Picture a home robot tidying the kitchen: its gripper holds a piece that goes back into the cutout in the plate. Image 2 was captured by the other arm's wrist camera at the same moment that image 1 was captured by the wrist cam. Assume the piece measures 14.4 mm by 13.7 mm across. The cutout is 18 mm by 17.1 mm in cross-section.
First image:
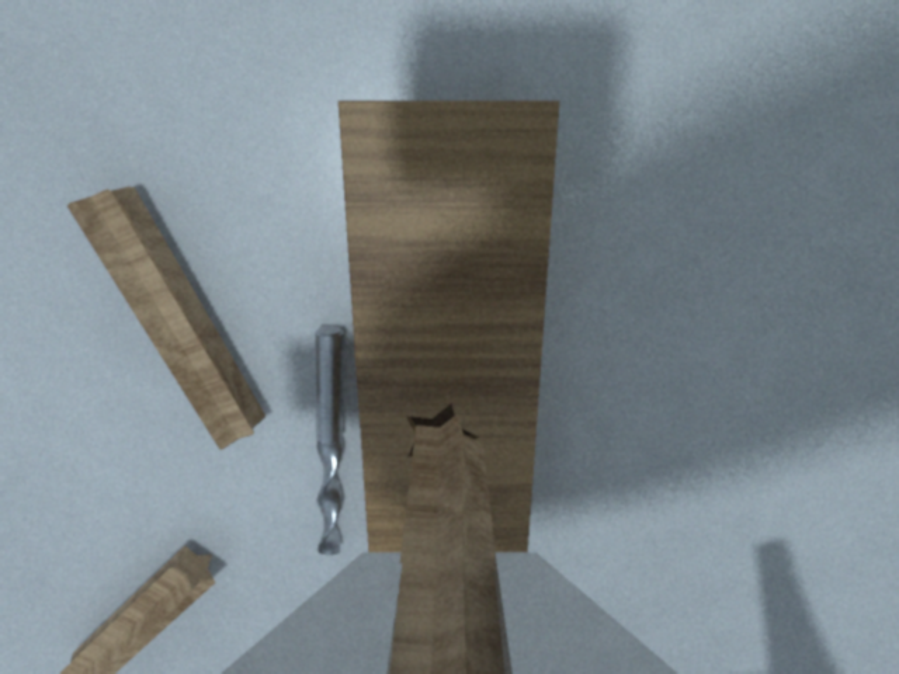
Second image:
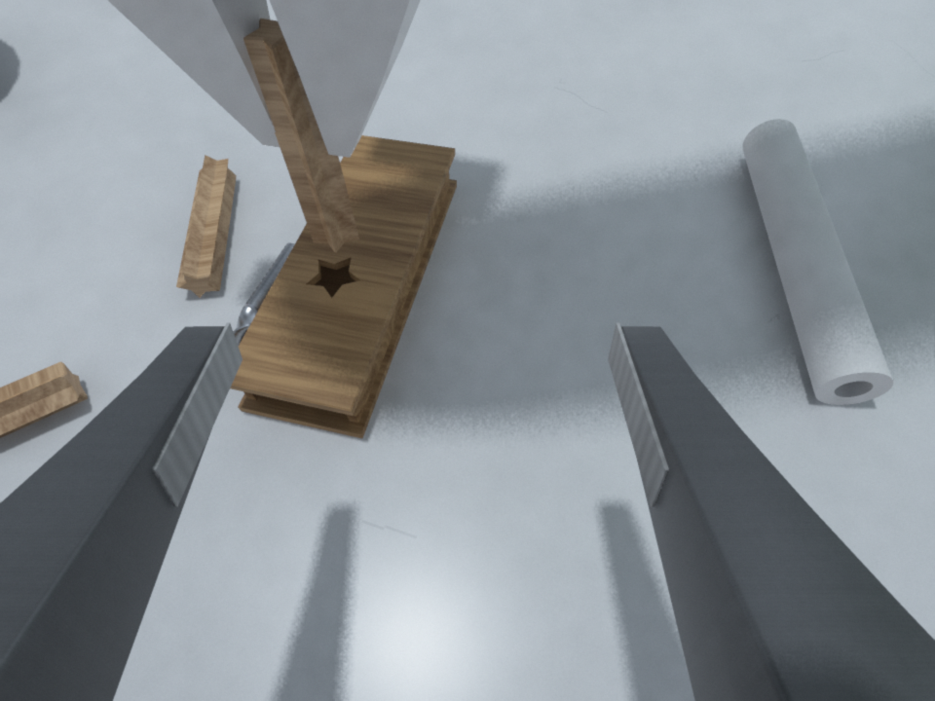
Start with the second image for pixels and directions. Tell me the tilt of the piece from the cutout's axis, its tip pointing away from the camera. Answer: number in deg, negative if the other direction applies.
0

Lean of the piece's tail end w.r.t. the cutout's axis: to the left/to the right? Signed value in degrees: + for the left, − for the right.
0

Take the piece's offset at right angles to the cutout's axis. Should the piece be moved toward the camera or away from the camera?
toward the camera

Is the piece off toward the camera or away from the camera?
away from the camera
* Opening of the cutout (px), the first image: (439, 437)
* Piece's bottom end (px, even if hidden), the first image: (446, 443)
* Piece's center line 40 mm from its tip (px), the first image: (444, 605)
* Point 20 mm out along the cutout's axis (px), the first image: (437, 491)
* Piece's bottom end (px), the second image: (337, 236)
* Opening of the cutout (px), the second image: (333, 275)
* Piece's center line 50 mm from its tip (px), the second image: (292, 88)
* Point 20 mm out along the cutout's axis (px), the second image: (318, 231)
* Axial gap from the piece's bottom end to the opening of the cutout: 12 mm
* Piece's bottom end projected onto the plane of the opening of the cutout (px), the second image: (345, 263)
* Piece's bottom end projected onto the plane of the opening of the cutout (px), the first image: (446, 414)
